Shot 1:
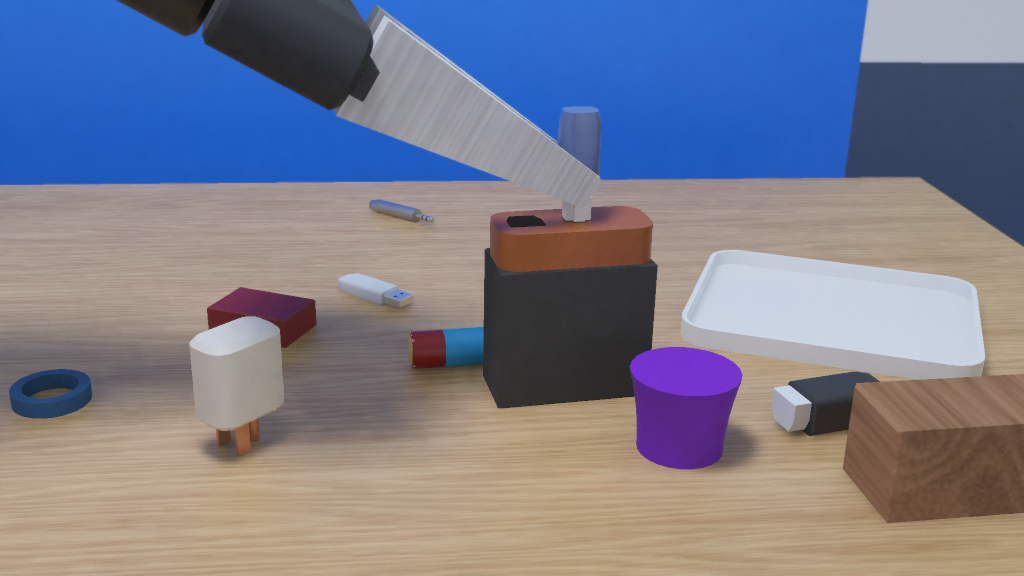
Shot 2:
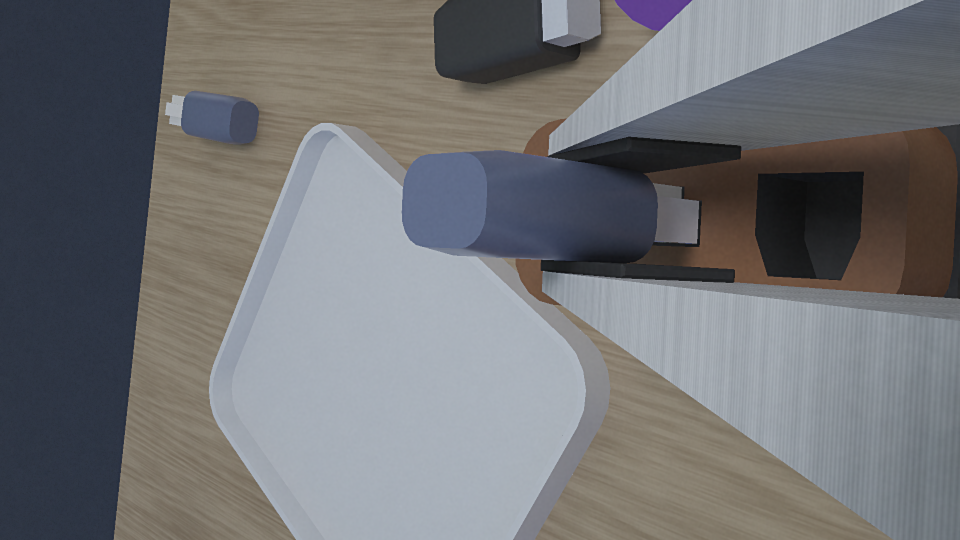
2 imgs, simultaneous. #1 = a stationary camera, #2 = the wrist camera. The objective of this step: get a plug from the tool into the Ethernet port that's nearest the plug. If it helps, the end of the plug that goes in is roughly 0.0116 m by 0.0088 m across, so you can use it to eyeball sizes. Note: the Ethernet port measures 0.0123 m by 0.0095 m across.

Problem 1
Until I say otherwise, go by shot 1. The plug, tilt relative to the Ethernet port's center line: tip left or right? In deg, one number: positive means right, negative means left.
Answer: 0
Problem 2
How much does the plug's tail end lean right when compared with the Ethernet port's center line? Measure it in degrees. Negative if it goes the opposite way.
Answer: 0
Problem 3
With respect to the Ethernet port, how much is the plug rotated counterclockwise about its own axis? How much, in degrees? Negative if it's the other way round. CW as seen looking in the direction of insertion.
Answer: 0
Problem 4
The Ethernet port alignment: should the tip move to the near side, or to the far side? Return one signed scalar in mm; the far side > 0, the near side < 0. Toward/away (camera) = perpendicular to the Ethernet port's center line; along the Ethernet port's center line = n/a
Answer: 0.2
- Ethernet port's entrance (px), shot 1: [576, 218]
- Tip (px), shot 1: [576, 218]
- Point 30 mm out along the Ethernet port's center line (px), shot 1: [579, 153]
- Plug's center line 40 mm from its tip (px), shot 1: [579, 130]
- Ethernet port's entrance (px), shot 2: [667, 223]
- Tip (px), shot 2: [667, 221]
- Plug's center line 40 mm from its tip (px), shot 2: [494, 205]
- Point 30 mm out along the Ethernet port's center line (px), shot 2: [543, 211]
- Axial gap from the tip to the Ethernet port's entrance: 0.2 mm
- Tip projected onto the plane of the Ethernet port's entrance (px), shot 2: [668, 222]
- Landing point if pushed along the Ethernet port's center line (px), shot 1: [576, 218]
